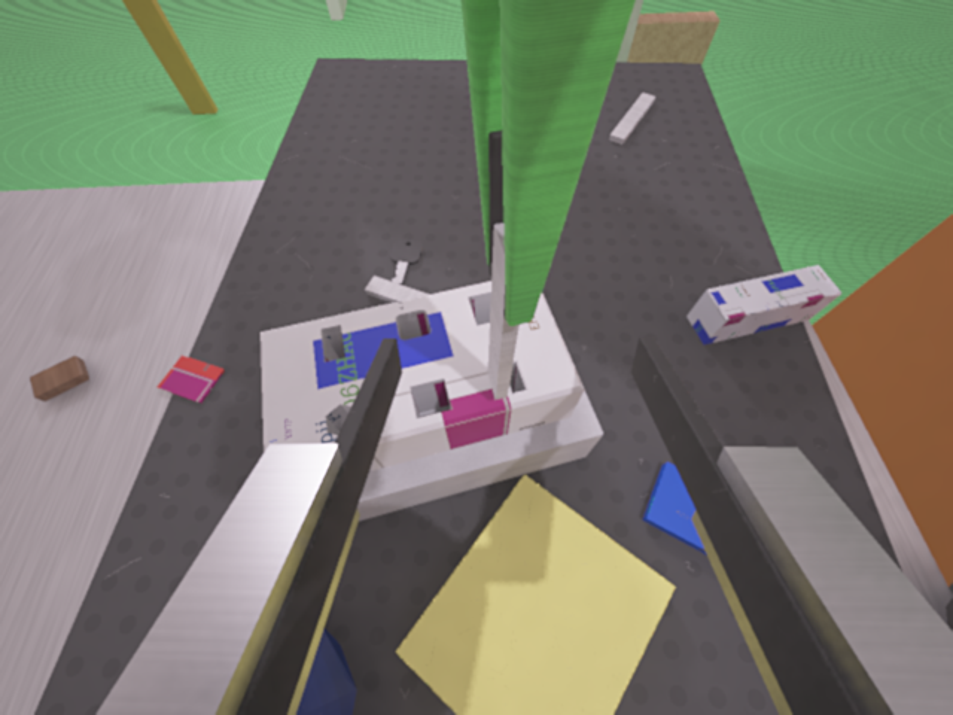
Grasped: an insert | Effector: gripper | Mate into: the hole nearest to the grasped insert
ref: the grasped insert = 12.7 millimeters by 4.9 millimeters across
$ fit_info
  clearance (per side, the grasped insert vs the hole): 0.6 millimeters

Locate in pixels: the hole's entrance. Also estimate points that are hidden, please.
[514, 376]
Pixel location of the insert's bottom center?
[497, 384]
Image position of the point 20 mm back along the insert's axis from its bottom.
[499, 360]
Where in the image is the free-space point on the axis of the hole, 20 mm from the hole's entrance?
[517, 352]
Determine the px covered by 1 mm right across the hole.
2.4
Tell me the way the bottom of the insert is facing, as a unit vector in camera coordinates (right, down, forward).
[-0.01, 0.43, 0.90]
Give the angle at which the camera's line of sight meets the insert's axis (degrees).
25
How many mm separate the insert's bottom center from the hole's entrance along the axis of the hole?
7.4 mm
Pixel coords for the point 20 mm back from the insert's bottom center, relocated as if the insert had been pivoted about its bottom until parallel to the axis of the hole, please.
[498, 359]
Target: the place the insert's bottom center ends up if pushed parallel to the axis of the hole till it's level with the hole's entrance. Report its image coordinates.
[496, 391]
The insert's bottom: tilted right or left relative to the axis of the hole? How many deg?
1° left
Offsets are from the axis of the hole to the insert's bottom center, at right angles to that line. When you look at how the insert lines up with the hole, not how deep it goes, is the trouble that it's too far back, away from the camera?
No
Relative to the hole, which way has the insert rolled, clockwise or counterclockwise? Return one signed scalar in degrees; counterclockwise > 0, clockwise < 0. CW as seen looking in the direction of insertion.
-2
